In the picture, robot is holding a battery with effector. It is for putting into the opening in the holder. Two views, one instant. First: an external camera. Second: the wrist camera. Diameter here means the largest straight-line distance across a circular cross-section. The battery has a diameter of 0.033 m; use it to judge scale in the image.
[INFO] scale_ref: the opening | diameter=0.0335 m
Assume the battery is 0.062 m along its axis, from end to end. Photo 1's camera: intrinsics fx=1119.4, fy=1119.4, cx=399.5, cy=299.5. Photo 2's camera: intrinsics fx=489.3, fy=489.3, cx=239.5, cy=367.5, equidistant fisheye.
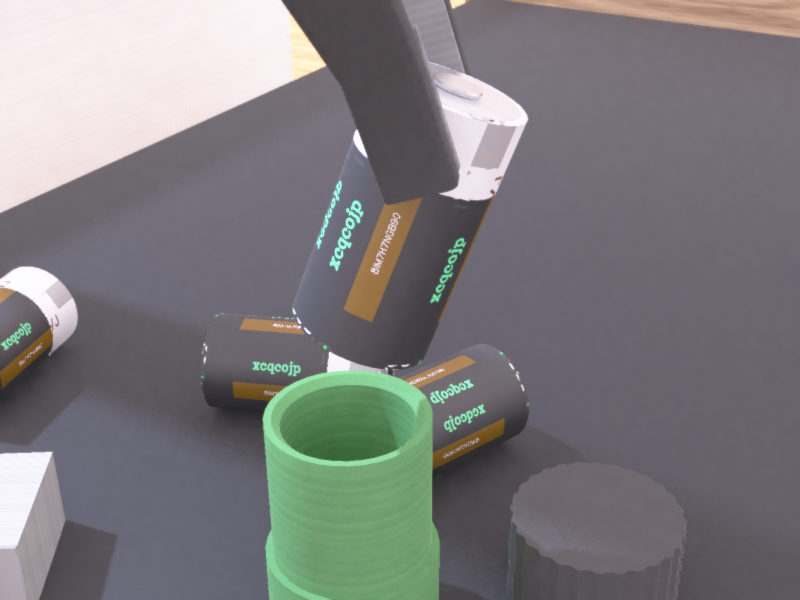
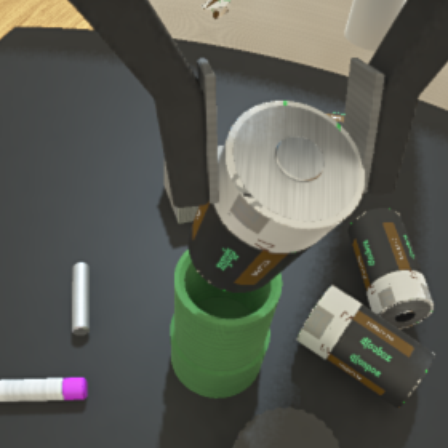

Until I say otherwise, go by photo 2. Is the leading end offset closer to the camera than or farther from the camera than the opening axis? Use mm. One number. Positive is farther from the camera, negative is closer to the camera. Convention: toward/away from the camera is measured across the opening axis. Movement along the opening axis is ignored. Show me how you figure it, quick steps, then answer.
Photo 2: leading end at [236, 245], opening at [228, 278]
Photo 1: leading end at [359, 329], opening at [348, 415]
Let g be the gap along the axis, d the offset away from photo 2's camera, and s the offset to the right in photo 2
s ≈ 1.0 mm
In photo 2 it looks 11.3 mm out along the axis: 0.58 g + 0.82 d = 11.3
In photo 1 it looks 19.6 mm out along the axis: 0.83 g + 0.26 d + 0.5 s = 19.6
Solving: g = 24.0 mm, d = -3.2 mm
=> -3.2

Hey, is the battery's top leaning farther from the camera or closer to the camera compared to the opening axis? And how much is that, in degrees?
Closer, 18°
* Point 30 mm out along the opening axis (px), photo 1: [344, 306]
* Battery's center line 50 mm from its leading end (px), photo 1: [436, 135]
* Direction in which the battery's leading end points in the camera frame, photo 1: [-0.35, 0.84, 0.42]
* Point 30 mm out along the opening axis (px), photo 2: [236, 226]
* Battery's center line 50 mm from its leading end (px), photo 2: [283, 180]
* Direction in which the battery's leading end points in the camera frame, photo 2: [-0.23, 0.08, 0.97]
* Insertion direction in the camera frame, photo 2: [-0.11, 0.41, 0.90]
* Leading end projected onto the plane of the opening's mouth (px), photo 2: [229, 285]
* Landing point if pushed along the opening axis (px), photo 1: [361, 416]

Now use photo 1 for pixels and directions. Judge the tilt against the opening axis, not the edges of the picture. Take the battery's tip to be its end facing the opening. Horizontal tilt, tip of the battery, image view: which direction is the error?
Left
